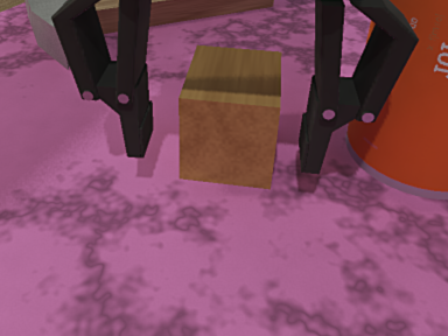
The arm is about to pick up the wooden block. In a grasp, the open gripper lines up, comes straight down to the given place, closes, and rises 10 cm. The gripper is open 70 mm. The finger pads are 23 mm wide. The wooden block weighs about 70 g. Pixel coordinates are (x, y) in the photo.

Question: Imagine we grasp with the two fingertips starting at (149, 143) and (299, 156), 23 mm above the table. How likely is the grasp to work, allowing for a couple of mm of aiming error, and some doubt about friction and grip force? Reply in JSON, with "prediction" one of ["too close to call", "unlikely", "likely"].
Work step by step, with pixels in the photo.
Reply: Way in: clear.
The fingers overlap it by 25 mm from their tips.
Width at the pads: 44 mm
Once gripped, the pads press on it head-on.
Weight: about 70 g
Center of mass: (231, 113), 25 mm horizontally from the middle of where it's gripped
The pads can hold that.
Answer: {"prediction": "likely"}
